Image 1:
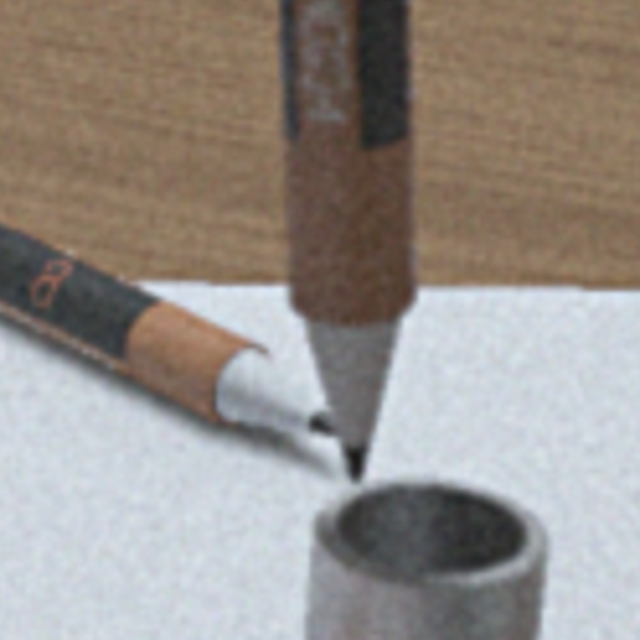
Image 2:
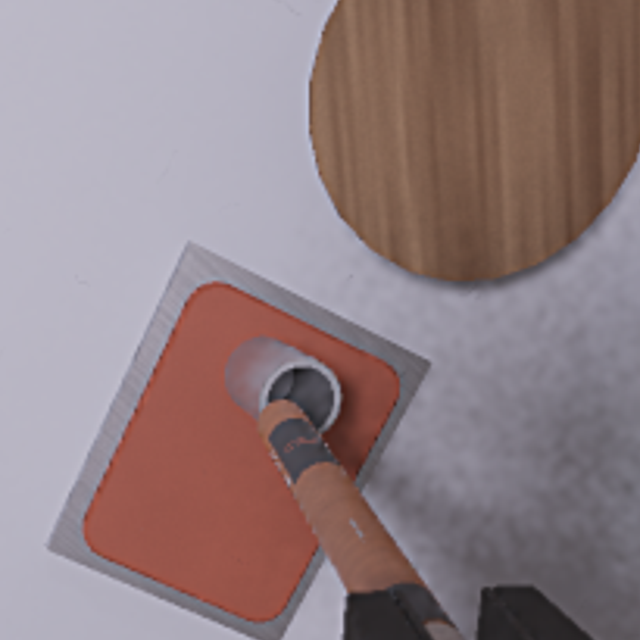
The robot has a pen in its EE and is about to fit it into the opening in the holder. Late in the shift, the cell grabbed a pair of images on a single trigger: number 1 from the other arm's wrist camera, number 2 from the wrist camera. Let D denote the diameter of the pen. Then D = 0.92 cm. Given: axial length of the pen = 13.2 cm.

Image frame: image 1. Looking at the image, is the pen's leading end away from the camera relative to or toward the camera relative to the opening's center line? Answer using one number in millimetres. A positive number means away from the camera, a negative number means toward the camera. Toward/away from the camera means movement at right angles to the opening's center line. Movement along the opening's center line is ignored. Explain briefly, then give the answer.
Image 1: leading end at [356, 482], opening at [431, 528]
Image 2: leading end at [268, 404], opening at [300, 401]
Let g be the gap along the axis, d the offset away from image 1's camera, and s the offset to the right in image 1
s ≈ -5.7 mm
In image 1 it looks 2.8 mm out along the axis: 0.89 g + 0.46 d + 0.01 s = 2.8
In image 2 it looks -4.8 mm out along the axis: 0.29 g - 0.89 d + 0.35 s = -4.8
Solving: g = 1.4 mm, d = 3.6 mm
Answer: 3.6

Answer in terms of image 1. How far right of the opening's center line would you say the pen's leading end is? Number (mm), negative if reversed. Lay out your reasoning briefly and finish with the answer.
Leading end at [356, 482], opening at [431, 528]
Gap along the axis ≈ 1.3 mm
Pushed straight in, it lands at [354, 498]
Its miss has a component of 79.5 px left
Scale that way ≈ 13.94 px/mm
Offset = 79.5 / 13.94 = 5.7 mm
Answer: -5.7

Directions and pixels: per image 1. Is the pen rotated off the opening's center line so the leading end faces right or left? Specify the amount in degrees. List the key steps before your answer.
Leading end at [356, 482]
30 mm back along its center line: [347, 92]
If it were straight, that would be at [389, 88]
The difference has a component of 40.7 px left
At about 14.67 px/mm, that's 40.7 / 14.67 = 2.8 mm
Its rear end leans asin(2.8 / 30) = 5° that way, so its leading end points right
Answer: Right, 5°

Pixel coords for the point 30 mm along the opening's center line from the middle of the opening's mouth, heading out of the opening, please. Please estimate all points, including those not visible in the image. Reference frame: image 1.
[469, 132]

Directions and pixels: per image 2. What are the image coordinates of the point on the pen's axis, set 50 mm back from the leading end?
[316, 479]

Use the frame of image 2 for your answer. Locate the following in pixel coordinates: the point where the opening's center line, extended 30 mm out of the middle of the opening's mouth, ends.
[340, 428]

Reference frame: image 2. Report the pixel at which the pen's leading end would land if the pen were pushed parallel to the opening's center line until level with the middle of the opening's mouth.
[267, 403]
